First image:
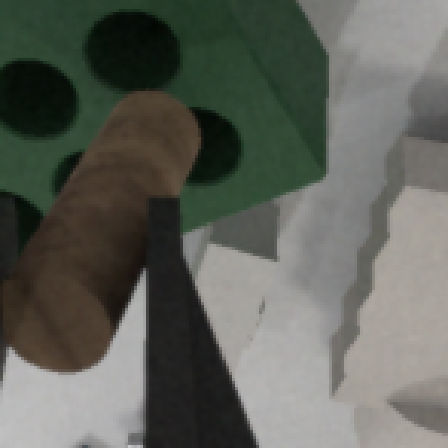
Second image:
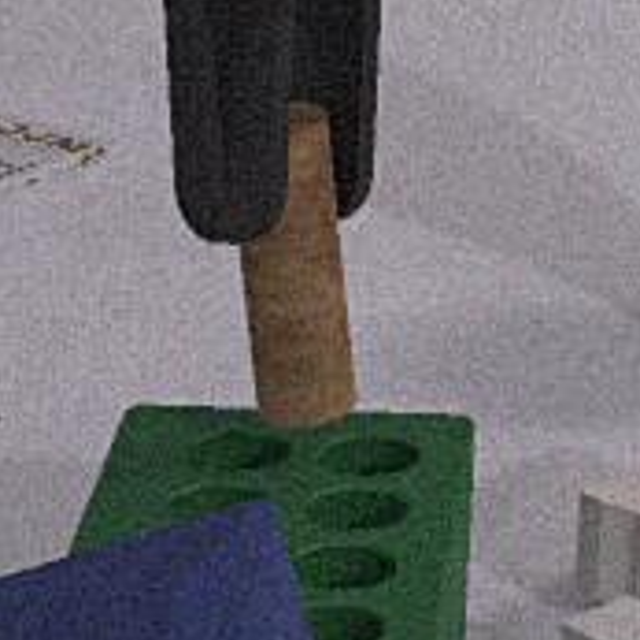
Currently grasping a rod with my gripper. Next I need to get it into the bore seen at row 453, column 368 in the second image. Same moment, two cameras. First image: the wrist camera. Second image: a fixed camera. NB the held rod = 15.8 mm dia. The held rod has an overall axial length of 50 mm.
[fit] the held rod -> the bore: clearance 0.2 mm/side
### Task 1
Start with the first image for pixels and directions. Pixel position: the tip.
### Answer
(154, 133)

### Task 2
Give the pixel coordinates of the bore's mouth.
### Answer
(195, 147)

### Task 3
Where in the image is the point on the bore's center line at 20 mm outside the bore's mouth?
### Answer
(181, 217)

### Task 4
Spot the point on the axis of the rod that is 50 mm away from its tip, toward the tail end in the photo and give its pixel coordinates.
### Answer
(52, 320)

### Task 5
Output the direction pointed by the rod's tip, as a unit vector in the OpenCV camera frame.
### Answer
[0.26, -0.40, 0.88]

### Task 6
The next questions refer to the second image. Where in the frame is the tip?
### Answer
(307, 405)

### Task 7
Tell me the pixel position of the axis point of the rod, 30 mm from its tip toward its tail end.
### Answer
(288, 237)

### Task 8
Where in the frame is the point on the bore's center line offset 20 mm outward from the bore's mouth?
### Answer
(373, 340)

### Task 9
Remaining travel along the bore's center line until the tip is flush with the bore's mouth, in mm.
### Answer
8.7 mm

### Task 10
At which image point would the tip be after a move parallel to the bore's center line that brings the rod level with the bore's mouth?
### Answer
(305, 454)

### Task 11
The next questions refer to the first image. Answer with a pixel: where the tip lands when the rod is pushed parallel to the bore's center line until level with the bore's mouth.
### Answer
(161, 105)

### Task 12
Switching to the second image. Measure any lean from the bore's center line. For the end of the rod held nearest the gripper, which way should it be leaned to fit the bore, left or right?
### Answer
right

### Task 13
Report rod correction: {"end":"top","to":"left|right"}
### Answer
{"end":"top","to":"right"}

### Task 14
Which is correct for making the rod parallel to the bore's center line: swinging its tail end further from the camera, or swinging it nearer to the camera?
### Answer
Further

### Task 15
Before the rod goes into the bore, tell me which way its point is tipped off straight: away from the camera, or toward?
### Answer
Away

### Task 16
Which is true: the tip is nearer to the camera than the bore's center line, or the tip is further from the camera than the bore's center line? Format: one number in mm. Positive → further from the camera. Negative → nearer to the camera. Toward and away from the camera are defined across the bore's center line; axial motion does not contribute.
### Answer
-0.1

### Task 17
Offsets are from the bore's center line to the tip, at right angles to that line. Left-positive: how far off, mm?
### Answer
10.1 mm
